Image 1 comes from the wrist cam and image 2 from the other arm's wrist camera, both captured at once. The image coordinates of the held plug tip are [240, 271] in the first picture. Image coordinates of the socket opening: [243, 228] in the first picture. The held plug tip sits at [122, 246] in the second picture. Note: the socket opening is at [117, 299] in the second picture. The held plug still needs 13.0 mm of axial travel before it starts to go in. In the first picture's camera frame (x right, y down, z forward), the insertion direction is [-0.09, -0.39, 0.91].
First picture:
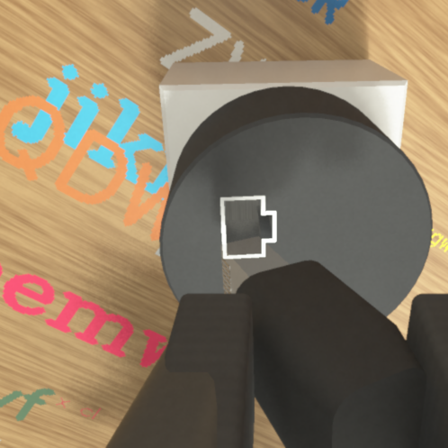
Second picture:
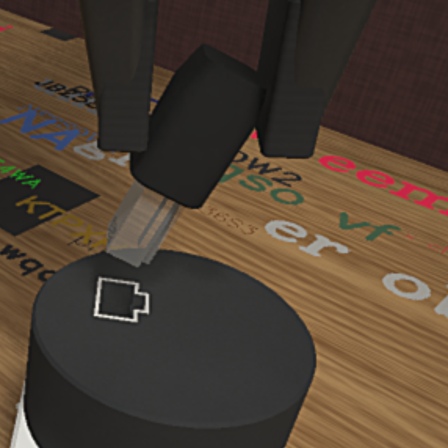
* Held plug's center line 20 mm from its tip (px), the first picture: [298, 337]
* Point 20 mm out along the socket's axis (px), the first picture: [248, 290]
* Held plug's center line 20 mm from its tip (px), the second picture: [178, 156]
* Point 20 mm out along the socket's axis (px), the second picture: [132, 211]
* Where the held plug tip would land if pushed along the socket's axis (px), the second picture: [112, 301]
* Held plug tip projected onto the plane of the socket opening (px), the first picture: [238, 233]

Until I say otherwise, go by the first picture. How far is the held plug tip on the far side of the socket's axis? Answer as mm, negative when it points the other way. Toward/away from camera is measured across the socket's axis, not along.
+1

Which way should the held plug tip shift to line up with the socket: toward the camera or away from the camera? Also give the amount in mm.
1 mm toward

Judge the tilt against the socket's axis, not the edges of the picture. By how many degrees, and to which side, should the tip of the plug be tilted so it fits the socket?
20.6° to the right

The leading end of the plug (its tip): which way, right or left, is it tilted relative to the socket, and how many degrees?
Left, 20.6°

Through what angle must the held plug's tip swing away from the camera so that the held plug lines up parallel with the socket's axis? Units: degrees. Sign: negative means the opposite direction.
-4.9

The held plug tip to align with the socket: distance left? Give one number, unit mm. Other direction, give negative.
-1

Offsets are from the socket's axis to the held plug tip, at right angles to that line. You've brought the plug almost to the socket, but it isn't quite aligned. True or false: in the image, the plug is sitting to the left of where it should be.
True

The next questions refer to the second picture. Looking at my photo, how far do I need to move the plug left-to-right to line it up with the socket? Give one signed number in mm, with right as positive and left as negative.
+1 mm
